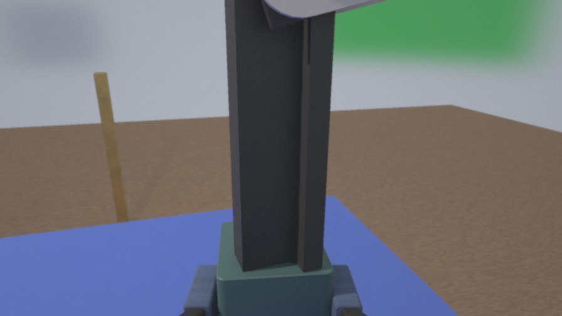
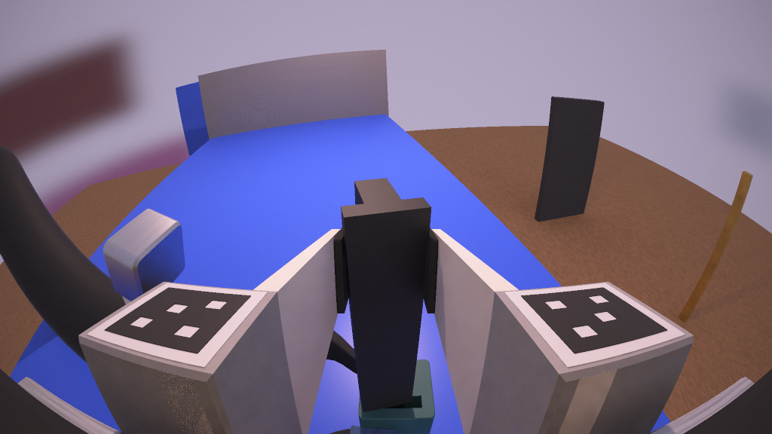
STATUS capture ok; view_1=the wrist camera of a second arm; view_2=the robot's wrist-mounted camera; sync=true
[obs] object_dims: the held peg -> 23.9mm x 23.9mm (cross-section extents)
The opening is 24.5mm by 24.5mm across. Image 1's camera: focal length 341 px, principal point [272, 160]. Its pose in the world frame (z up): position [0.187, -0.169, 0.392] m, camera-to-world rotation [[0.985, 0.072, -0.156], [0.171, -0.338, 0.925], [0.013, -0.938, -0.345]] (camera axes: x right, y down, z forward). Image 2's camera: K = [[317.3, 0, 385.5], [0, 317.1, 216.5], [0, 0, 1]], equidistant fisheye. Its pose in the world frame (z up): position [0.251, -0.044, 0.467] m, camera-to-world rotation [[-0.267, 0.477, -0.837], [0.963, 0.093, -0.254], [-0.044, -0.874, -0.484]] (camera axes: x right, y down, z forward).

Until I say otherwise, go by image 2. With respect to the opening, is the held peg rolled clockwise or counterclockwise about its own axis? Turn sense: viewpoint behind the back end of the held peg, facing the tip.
counterclockwise
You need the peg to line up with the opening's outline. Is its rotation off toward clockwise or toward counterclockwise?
It's off toward counterclockwise.
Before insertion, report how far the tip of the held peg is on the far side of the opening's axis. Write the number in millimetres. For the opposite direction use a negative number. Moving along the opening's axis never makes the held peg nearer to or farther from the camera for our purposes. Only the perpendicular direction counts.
-0.2
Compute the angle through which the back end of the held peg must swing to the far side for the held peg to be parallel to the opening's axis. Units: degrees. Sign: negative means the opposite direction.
0
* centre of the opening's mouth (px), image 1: [271, 243]
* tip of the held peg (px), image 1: [273, 255]
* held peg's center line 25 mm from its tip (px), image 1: [273, 185]
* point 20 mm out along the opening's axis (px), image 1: [270, 191]
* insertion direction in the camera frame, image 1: [0.00, 0.95, 0.30]
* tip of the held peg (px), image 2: [381, 387]
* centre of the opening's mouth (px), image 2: [396, 387]
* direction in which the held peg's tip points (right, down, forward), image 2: [0.00, 0.88, 0.48]
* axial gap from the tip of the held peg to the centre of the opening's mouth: 0.1 mm
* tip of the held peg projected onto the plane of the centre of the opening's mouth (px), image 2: [381, 387]
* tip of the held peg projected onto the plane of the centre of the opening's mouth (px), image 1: [273, 255]
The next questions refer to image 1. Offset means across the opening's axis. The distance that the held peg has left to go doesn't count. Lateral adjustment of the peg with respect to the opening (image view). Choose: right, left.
Left
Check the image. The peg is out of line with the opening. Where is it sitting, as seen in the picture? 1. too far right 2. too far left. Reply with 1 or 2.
1
